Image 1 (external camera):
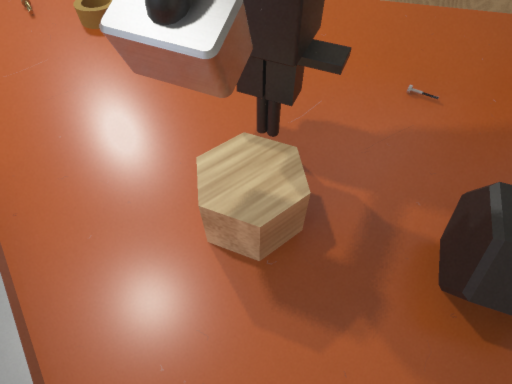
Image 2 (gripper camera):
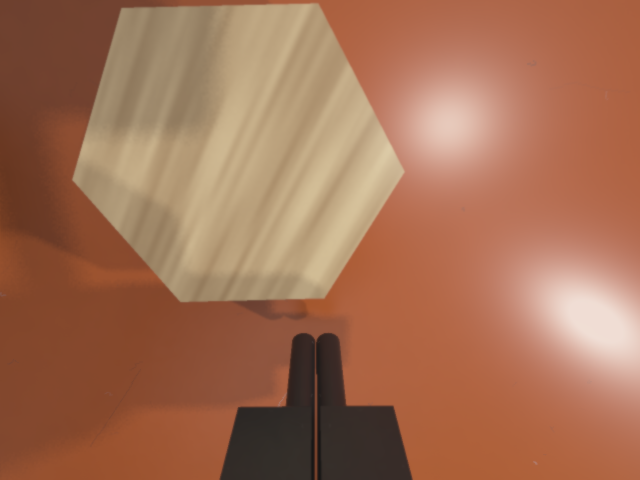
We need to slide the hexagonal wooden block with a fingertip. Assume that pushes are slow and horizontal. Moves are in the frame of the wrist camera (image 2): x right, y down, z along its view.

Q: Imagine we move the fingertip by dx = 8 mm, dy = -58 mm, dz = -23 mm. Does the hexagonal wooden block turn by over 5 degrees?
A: Yes.

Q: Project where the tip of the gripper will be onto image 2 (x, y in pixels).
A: (343, 171)

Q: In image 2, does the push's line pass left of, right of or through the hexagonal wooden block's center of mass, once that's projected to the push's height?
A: Right of it

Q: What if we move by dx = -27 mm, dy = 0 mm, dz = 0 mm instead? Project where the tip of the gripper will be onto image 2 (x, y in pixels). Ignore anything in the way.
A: (241, 341)

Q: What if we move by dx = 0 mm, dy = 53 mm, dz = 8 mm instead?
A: (316, 472)
